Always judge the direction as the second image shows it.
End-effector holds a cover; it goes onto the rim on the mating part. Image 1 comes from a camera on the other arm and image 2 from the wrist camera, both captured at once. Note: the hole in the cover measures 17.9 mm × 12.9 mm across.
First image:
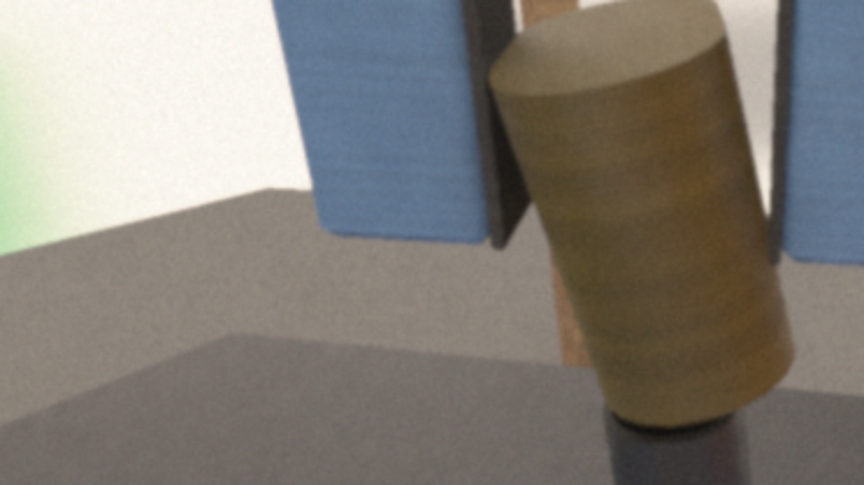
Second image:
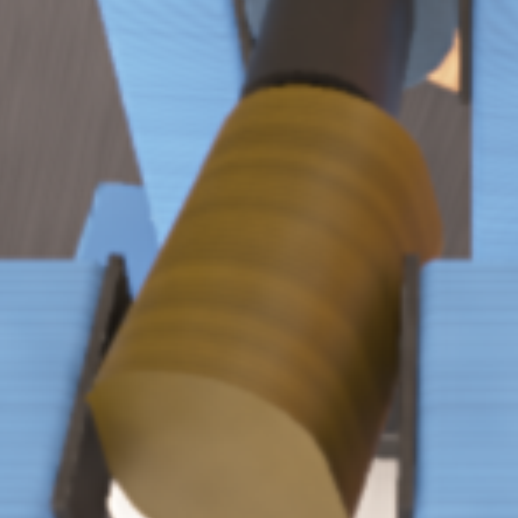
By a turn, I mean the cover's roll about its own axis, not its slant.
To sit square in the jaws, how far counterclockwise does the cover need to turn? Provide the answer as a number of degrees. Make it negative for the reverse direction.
-10

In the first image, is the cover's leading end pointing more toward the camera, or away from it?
Away

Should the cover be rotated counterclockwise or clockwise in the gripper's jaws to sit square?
Clockwise

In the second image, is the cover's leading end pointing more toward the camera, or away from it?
Away
